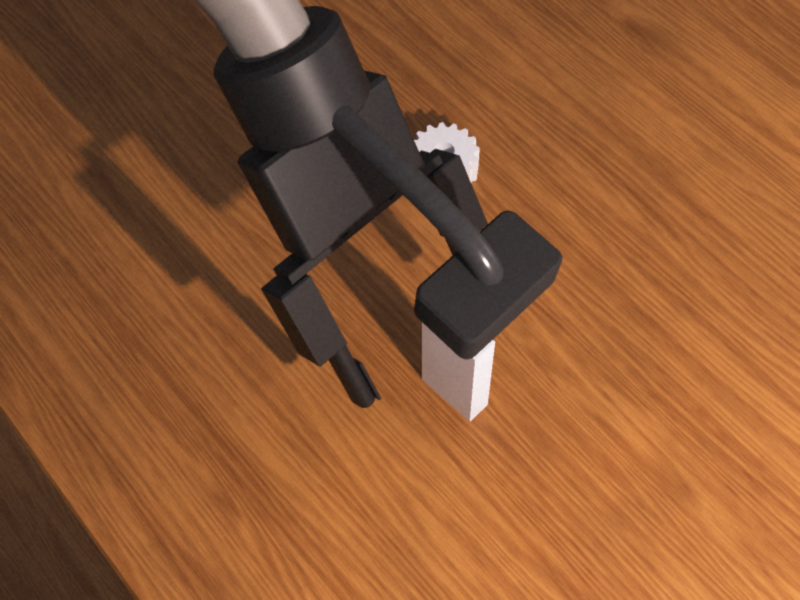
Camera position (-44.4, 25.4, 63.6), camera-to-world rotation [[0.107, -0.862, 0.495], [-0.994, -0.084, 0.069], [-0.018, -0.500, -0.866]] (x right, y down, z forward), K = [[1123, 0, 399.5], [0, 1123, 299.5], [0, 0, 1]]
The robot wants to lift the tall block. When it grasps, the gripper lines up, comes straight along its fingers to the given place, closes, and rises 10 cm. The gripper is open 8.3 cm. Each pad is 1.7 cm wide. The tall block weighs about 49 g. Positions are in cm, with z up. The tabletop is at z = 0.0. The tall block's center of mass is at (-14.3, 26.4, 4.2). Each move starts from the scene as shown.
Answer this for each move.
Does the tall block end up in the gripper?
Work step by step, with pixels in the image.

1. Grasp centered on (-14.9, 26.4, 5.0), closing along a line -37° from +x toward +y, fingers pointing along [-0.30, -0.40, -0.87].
Open fingertips: (406, 411) and (501, 317)
Their height above the table: 5.0 cm
Way in: clear.
The fingers overlap it by 4.0 cm from their tips.
Width at the pads: 1.7 cm
Once gripped, the pads press on it head-on.
Weight: about 49 g
Center of mass: (456, 361)
The pads can hold that.
Answer: Yes

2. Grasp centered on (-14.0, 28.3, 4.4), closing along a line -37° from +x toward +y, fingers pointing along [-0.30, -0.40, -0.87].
Open fingertips: (375, 399) and (470, 307)
Their height above the table: 4.4 cm
Way in: clear.
The fingers overlap it by 2.2 cm from their tips.
Width at the pads: 1.8 cm
Once gripped, the pads press on it head-on.
Weight: about 49 g
Center of mass: (456, 361)
The pads can hold that.
Answer: Yes

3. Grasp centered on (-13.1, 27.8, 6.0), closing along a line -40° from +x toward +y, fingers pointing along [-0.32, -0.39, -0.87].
Open fingertips: (383, 371) and (483, 283)
Their height above the table: 6.0 cm
Way in: clear.
The fingers overlap it by 1.8 cm from their tips.
Width at the pads: 1.5 cm
Once gripped, the pads press on it head-on.
Weight: about 49 g
Center of mass: (456, 361)
The pads can hold that.
Answer: Yes
